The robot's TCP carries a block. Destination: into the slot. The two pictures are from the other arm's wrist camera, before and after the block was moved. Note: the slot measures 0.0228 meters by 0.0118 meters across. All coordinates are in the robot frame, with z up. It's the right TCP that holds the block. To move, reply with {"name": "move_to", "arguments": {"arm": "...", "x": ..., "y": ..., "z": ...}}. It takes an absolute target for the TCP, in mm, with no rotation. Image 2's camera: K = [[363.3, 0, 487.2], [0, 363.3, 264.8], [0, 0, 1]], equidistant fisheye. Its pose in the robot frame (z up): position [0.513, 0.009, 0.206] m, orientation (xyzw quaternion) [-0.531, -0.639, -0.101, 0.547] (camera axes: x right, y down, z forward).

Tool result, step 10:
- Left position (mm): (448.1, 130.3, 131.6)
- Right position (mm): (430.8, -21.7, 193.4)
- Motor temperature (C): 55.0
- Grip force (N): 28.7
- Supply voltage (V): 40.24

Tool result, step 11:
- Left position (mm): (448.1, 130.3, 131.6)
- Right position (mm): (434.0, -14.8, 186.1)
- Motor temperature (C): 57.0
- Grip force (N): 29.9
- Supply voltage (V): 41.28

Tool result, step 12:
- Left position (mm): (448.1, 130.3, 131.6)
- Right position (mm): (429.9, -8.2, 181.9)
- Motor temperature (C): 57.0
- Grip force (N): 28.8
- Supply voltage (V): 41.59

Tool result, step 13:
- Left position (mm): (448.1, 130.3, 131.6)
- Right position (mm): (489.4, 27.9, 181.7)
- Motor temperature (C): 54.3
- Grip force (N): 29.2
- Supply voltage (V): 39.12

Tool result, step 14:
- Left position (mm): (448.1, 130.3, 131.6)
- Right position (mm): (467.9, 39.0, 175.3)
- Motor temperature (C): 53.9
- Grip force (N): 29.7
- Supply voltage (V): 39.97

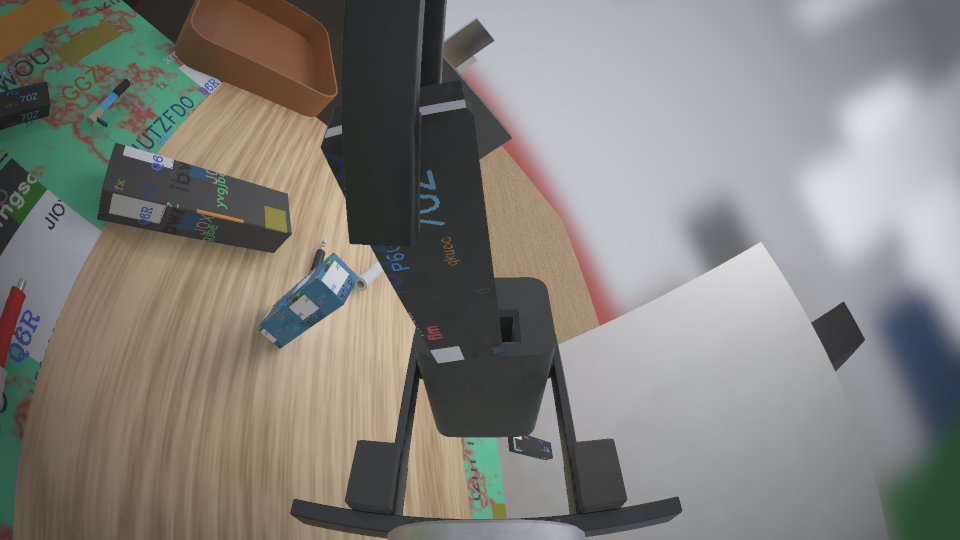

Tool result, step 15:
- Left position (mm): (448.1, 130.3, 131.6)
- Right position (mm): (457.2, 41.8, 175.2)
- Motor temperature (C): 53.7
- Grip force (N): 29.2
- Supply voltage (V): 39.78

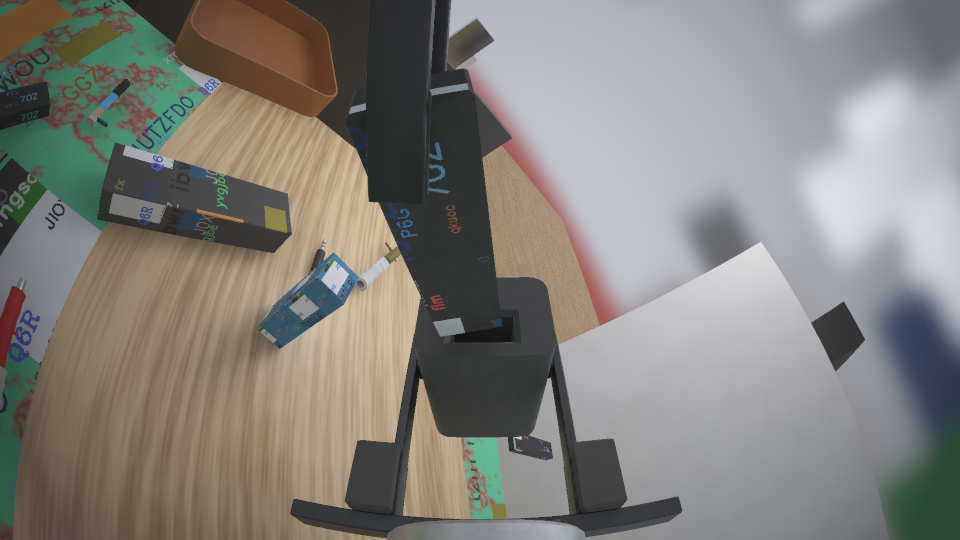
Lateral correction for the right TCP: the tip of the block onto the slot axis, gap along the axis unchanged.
{"name": "move_to", "arguments": {"arm": "right", "x": 457.8, "y": 44.4, "z": 178.8}}
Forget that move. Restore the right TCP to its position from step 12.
{"name": "move_to", "arguments": {"arm": "right", "x": 429.9, "y": -8.2, "z": 181.9}}
